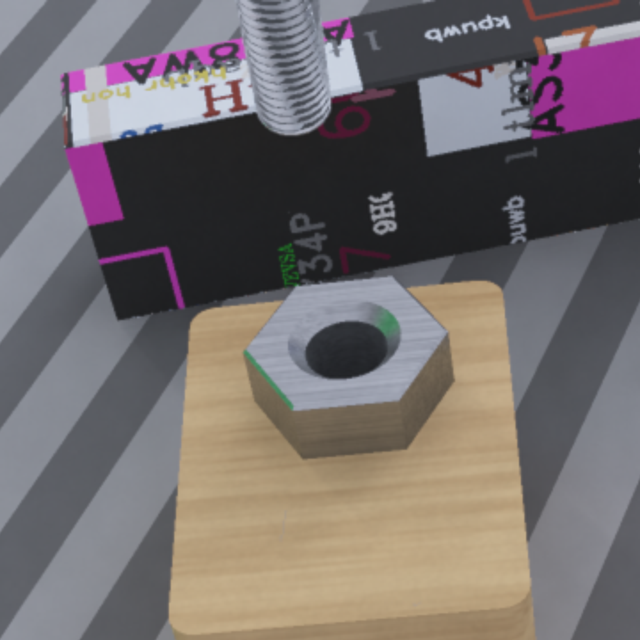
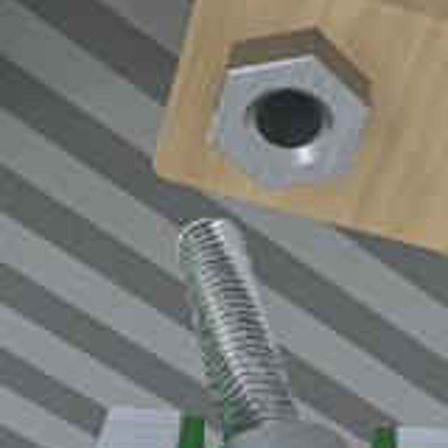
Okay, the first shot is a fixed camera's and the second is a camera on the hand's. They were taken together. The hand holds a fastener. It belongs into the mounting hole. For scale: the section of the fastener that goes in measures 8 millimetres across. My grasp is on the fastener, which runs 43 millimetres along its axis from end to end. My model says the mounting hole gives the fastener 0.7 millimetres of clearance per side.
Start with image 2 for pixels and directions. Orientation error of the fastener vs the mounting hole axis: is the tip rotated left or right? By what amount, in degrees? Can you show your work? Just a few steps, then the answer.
Tip at [208, 241]
30 mm back along its center line: [261, 431]
If it were straight, that would be at [174, 432]
The difference has a component of 86.5 px right
At about 10.25 px/mm, that's 86.5 / 10.25 = 8.4 mm
Its back end leans asin(8.4 / 30) = 16° that way, so its tip points left
Answer: 16 degrees left
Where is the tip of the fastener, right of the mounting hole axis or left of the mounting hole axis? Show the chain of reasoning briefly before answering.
Tip at [208, 241], mounting hole at [288, 127]
Gap along the axis ≈ 26.0 mm
Pushed straight in, it lands at [229, 122]
Its miss has a component of 58.6 px left
Scale that way ≈ 7.4 px/mm
Offset = 58.6 / 7.4 = 7.9 mm
Answer: left
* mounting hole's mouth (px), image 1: [344, 339]
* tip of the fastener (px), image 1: [294, 106]
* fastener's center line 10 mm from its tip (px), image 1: [284, 43]
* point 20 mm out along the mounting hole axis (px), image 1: [318, 198]
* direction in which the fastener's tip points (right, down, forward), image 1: [0.08, 0.44, 0.90]
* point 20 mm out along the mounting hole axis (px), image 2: [279, 216]
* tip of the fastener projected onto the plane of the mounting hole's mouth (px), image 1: [329, 293]
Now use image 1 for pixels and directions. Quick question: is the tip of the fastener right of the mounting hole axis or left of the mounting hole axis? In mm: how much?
0.8 mm left
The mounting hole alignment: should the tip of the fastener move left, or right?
right
